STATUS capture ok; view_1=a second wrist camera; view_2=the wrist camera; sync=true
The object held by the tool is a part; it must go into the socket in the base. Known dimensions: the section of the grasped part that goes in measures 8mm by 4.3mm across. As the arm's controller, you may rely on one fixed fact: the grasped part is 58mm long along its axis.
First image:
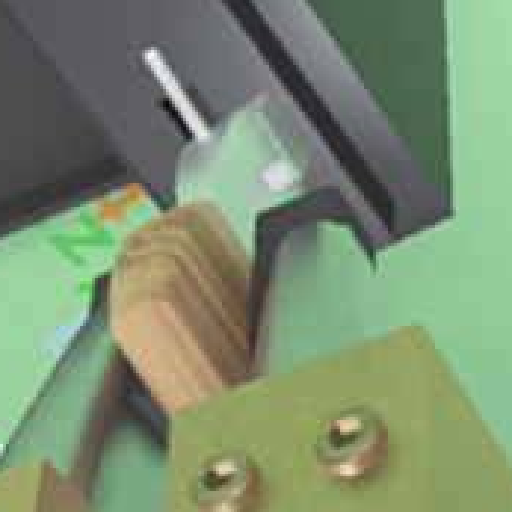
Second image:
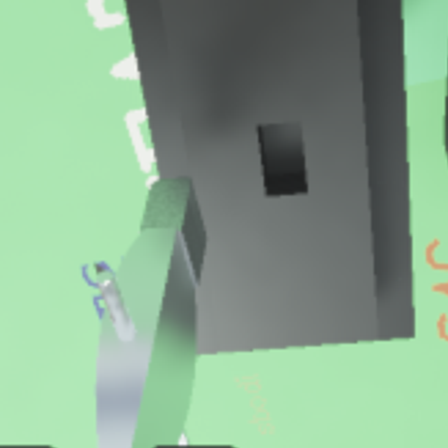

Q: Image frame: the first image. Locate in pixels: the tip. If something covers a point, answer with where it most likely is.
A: (273, 129)
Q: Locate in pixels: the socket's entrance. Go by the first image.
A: (197, 121)
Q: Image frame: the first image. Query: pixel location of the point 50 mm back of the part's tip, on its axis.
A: (189, 320)
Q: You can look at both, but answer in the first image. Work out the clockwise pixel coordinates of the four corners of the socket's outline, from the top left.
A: (156, 101), (193, 82), (236, 140), (200, 158)
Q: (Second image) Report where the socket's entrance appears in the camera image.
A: (283, 160)
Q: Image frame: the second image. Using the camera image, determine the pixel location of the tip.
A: (181, 201)
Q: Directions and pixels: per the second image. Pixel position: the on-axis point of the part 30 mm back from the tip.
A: (135, 426)
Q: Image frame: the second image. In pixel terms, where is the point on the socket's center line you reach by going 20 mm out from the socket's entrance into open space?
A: (279, 244)
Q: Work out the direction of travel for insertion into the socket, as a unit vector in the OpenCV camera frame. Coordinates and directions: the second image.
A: [0.00, -0.62, 0.79]
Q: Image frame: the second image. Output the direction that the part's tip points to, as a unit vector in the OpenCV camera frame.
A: [0.07, -0.80, 0.59]
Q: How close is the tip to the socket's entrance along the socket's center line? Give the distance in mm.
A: 9.4 mm
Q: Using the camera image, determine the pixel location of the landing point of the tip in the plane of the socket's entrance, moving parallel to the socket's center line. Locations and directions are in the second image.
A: (189, 164)
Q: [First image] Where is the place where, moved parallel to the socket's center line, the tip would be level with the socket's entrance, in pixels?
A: (279, 83)
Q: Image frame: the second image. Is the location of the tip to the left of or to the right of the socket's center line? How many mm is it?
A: Left, 10.4 mm
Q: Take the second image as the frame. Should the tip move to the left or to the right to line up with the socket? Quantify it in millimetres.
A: Right, 10.4 mm
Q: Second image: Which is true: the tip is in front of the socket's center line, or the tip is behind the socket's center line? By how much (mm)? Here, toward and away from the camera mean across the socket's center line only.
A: Behind, 2.2 mm
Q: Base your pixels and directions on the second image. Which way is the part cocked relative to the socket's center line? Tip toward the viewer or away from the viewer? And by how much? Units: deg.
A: Toward, 15.9°
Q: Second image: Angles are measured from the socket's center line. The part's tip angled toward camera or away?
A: toward
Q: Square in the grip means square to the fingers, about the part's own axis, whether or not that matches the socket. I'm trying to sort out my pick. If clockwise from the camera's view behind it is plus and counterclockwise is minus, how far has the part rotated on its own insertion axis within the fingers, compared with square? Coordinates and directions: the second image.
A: -7.1°
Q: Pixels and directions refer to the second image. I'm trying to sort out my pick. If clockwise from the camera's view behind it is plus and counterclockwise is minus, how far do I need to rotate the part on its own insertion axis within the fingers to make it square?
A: 7.1°
